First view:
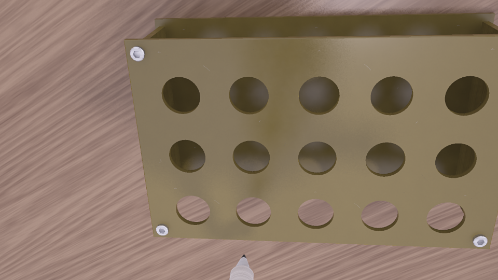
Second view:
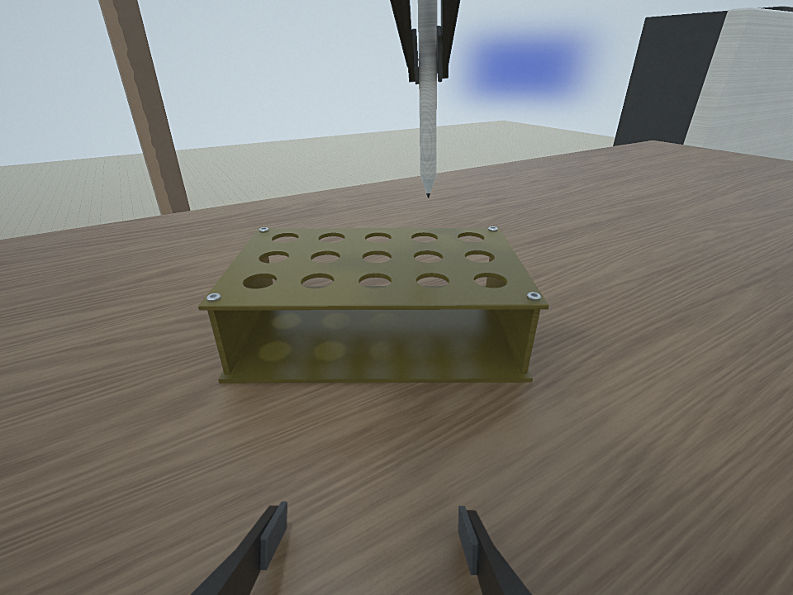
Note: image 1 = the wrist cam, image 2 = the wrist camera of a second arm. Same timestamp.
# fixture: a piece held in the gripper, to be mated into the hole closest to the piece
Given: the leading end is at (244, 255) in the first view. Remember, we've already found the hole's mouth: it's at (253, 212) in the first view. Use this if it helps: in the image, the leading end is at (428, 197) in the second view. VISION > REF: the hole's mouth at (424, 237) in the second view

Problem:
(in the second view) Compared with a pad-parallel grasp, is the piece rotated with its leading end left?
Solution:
Yes
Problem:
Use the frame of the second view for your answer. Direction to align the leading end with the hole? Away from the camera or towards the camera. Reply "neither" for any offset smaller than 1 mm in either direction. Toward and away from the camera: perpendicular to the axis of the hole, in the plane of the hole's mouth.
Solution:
Towards
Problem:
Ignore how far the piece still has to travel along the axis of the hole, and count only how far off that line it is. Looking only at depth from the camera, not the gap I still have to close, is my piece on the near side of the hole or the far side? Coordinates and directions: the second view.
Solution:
It's on the far side.
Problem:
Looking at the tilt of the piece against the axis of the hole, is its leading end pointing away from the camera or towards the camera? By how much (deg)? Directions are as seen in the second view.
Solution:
1° away
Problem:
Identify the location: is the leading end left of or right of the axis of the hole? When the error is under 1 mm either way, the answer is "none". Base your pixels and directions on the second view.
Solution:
Right
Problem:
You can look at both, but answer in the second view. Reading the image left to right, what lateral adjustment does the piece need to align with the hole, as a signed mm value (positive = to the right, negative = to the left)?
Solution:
-1 mm
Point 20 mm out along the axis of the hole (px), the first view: (248, 238)
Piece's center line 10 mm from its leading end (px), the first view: (242, 270)
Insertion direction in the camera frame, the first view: [0.11, -0.43, 0.90]
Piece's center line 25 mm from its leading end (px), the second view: (428, 155)
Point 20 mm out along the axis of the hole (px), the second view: (425, 206)
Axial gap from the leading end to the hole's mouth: 23 mm
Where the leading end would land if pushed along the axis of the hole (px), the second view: (426, 233)
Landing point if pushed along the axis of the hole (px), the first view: (249, 224)
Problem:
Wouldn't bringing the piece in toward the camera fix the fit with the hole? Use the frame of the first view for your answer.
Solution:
Yes
